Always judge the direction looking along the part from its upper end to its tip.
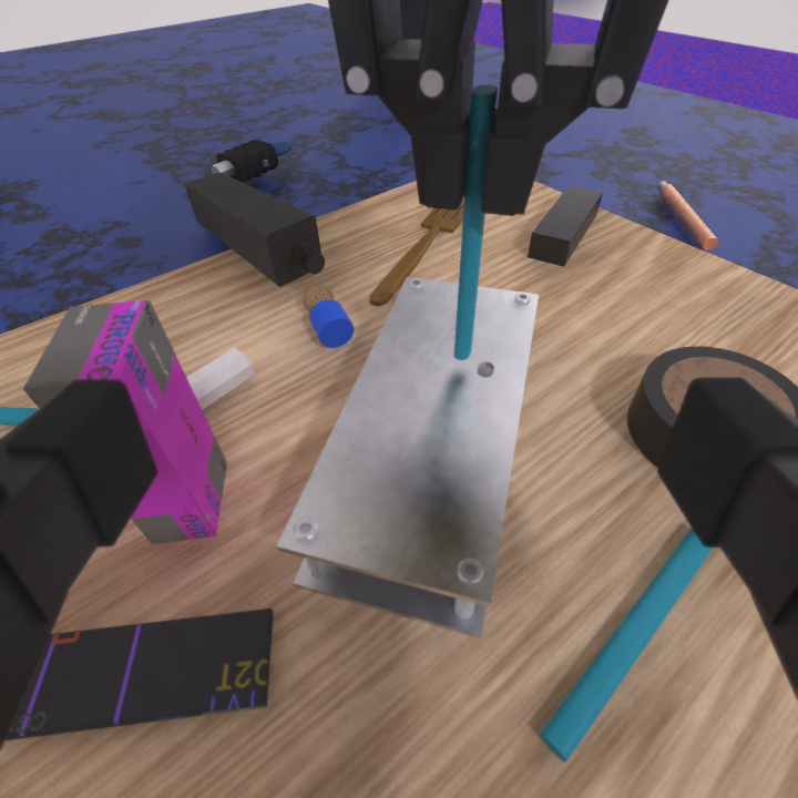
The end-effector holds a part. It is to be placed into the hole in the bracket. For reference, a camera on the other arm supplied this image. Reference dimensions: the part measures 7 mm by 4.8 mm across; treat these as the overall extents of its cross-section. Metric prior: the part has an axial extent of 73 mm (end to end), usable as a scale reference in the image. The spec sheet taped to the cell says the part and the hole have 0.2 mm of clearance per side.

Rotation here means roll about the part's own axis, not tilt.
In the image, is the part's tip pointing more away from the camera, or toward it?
away

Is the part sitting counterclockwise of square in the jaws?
no
